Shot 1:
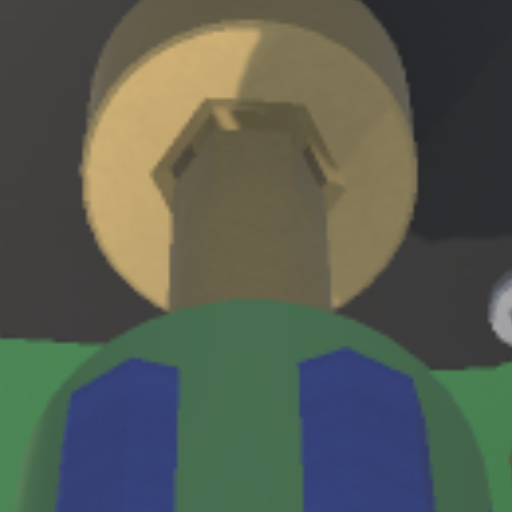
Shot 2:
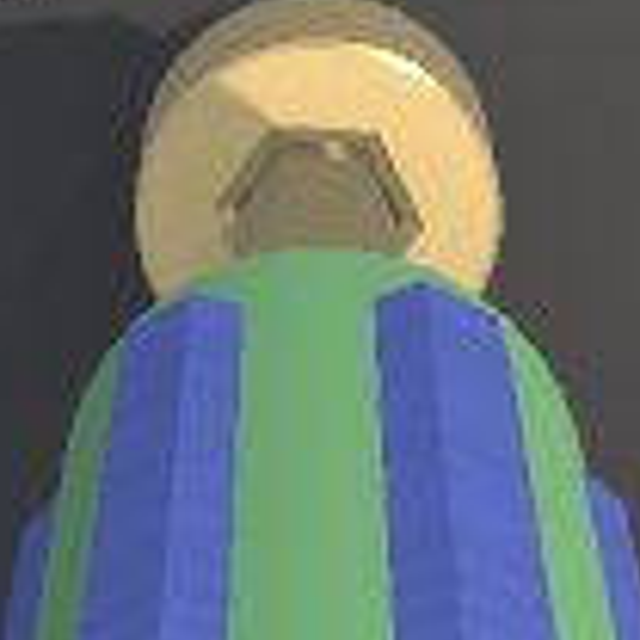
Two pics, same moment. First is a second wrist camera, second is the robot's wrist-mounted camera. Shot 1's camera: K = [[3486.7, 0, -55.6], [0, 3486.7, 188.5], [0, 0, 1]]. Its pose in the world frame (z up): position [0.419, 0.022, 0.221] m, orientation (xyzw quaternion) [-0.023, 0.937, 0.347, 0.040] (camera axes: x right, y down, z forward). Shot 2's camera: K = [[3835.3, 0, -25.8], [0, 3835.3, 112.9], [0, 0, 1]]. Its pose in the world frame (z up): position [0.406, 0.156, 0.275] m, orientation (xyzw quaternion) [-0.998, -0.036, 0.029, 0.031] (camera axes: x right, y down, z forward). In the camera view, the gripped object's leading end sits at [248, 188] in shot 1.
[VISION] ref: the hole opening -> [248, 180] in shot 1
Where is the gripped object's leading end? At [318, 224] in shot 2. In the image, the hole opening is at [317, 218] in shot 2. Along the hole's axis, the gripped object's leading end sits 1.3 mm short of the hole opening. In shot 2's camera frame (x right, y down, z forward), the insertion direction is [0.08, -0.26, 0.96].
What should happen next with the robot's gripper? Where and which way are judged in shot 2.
It's lined up and straight, so guide it straight in.
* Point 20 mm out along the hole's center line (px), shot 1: [248, 308]
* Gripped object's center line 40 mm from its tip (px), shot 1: [251, 473]
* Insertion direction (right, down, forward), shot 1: [0.08, -0.37, 0.92]
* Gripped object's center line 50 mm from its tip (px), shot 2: [323, 536]
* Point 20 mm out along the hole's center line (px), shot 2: [321, 325]
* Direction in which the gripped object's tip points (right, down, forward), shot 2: [0.08, -0.26, 0.96]
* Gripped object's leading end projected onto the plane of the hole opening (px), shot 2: [317, 218]
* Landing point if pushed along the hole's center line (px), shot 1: [248, 181]
